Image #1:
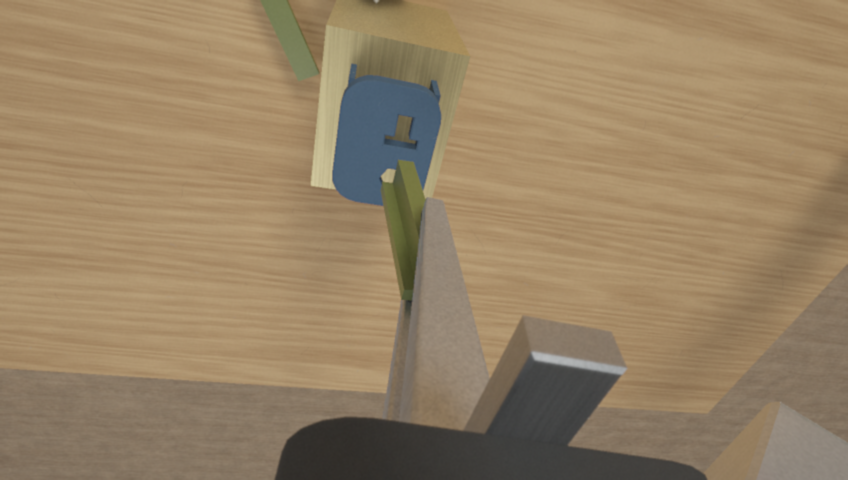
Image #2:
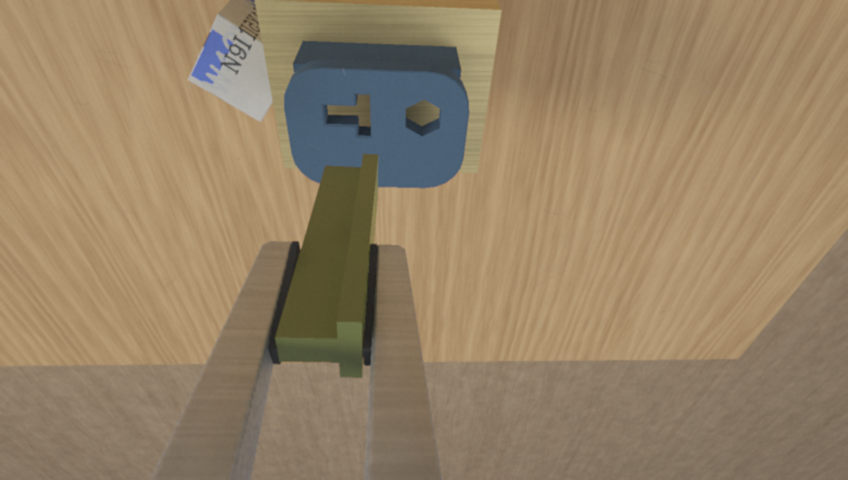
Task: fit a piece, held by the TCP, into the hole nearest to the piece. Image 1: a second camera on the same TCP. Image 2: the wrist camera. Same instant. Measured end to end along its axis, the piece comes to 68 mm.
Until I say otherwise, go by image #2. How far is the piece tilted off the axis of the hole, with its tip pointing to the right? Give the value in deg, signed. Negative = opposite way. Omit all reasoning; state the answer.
1

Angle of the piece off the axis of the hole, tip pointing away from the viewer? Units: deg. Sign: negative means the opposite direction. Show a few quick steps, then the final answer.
If it were straight, the piece would be seen about 35° from end-on
It's seen about 29° from end-on
Its tail end leans 35 - 29 = 6° toward the viewer, so its tip points away from the viewer
Answer: 6
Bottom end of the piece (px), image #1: (401, 176)
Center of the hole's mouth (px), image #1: (403, 132)
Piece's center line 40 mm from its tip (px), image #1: (416, 232)
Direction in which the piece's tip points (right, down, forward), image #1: [-0.17, -0.61, 0.78]
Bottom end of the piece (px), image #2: (352, 176)
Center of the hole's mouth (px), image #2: (347, 116)
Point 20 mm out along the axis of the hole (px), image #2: (342, 145)
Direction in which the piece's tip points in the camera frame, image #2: [-0.03, -0.59, 0.80]
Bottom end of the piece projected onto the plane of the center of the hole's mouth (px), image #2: (360, 118)
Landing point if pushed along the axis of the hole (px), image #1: (399, 140)

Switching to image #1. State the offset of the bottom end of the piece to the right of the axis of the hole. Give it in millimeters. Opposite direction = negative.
-2.0

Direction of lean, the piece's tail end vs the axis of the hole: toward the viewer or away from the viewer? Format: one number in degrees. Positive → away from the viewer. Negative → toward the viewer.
1

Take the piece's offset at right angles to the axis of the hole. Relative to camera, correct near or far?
Near

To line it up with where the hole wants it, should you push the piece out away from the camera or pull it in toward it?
Pull in
